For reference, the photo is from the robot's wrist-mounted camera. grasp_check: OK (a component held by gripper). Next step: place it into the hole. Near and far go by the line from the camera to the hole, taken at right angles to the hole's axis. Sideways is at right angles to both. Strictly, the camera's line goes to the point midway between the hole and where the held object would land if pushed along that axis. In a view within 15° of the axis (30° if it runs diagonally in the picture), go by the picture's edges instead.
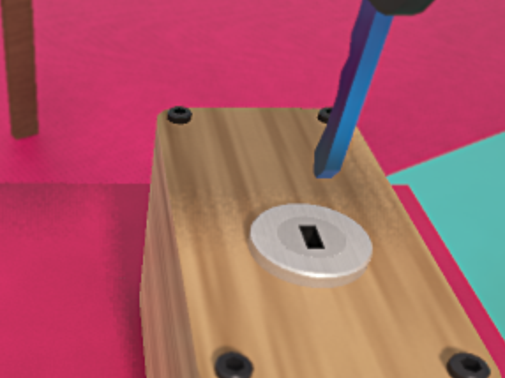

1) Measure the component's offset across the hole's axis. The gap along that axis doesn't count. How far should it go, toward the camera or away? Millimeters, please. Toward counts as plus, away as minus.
+4 mm
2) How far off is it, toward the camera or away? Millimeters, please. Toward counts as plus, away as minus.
-4 mm
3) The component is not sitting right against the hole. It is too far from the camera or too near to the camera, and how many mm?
Too far from the camera, by 4 mm.
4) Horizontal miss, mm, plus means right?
-2 mm
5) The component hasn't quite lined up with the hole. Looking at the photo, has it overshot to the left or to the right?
It has overshot to the left.
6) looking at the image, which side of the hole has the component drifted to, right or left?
left
